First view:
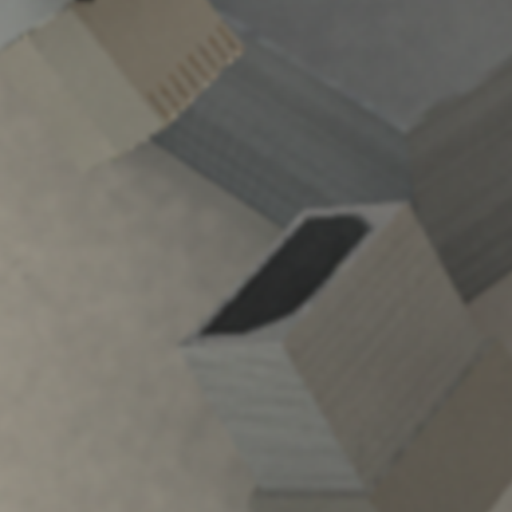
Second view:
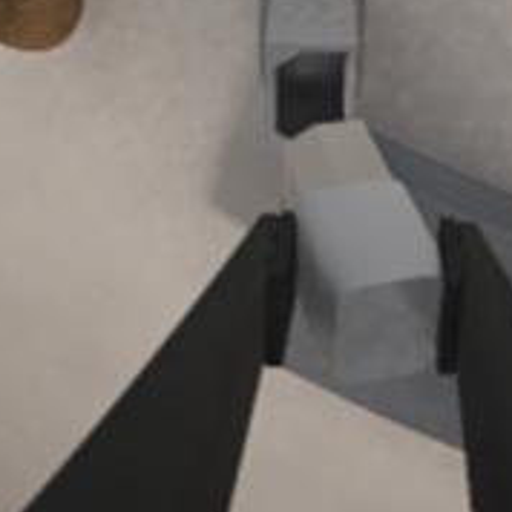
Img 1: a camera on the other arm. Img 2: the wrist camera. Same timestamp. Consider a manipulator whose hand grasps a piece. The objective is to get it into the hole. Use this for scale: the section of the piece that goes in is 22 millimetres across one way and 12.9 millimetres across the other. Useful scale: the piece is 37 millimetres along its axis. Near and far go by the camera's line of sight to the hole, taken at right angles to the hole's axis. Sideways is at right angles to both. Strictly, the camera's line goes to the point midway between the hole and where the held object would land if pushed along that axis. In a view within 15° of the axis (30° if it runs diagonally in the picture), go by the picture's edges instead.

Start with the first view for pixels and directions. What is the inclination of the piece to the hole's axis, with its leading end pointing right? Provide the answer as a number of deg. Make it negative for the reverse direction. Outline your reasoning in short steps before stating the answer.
Leading end at (173, 103)
10 mm back along its center line: (119, 33)
If it were straight, that would be at (131, 30)
The difference has a component of 12.8 px left
At about 9.06 px/mm, that's 12.8 / 9.06 = 1.4 mm
Its rear end leans asin(1.4 / 10) = 8° that way, so its leading end points right
So: 8
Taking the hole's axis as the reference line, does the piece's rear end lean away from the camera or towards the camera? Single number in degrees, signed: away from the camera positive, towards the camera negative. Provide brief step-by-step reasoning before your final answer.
If it were straight, the piece would be seen about 70° from end-on
It's seen about 81° from end-on
Its rear end leans 81 - 70 = 11° away from the camera, so its leading end points towards the camera
So: 11
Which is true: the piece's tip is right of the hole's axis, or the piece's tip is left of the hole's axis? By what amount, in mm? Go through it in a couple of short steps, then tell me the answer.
Leading end at (173, 103), hole at (293, 273)
Gap along the axis ≈ 25.2 mm
Pushed straight in, it lands at (275, 280)
Its miss has a component of 19.4 px left
Scale that way ≈ 8.74 px/mm
Offset = 19.4 / 8.74 = 2.2 mm
So: 2.2 mm left
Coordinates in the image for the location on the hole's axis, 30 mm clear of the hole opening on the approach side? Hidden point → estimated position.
(172, 60)
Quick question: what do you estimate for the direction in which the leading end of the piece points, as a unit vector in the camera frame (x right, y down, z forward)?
[0.58, 0.79, 0.21]
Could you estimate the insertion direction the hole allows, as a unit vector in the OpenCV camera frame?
[0.41, 0.84, 0.36]
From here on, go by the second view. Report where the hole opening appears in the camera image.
(310, 100)
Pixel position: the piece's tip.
(321, 175)
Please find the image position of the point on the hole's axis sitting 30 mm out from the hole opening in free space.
(308, 198)
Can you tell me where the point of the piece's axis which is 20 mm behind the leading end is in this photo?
(353, 252)
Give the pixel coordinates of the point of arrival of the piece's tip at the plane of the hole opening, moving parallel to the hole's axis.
(320, 95)
